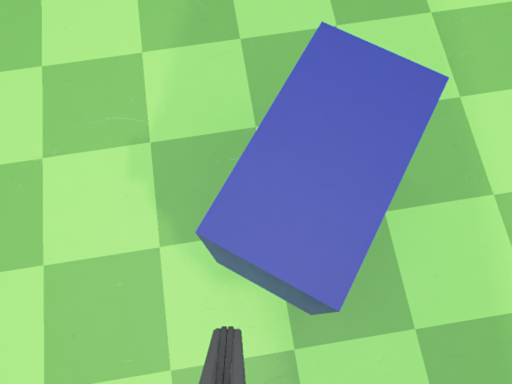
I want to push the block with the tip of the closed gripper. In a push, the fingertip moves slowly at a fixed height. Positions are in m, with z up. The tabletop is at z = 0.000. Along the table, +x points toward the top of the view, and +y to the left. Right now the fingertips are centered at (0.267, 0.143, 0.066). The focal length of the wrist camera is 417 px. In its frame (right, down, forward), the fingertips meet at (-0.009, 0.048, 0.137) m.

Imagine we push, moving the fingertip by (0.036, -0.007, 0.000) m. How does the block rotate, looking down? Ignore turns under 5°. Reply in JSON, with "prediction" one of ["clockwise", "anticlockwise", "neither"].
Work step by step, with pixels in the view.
The push goes from (228, 339) to (249, 231).
In the view, it goes mostly up.
The center of mass is at (315, 183). Projected to the push's height, it's at (325, 159).
The push's line passes left of the center of mass.
Pushing up, left of the center of mass, turns it clockwise.
Answer: {"prediction": "clockwise"}
